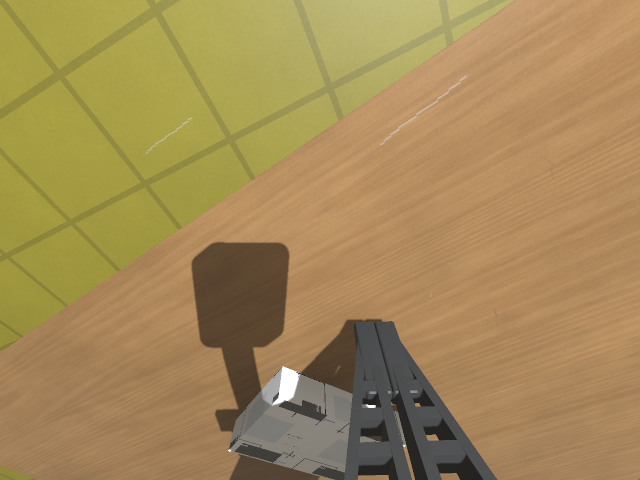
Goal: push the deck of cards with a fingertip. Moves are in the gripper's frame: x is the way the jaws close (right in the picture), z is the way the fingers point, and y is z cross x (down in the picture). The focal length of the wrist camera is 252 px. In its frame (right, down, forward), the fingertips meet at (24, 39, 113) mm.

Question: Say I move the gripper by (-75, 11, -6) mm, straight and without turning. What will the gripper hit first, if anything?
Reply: Nothing
